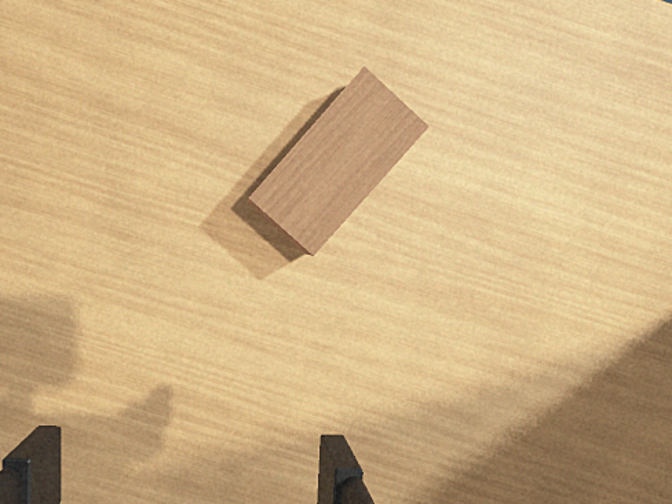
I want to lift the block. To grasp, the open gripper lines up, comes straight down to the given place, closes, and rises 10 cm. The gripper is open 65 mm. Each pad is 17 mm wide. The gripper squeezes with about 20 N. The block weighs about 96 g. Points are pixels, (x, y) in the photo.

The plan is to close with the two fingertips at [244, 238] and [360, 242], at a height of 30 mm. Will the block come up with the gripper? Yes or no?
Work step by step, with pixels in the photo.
Way in: clear.
The fingers overlap it by 6 mm from their tips.
They only catch its edge, so the first finger pushes it aside.
Answer: No
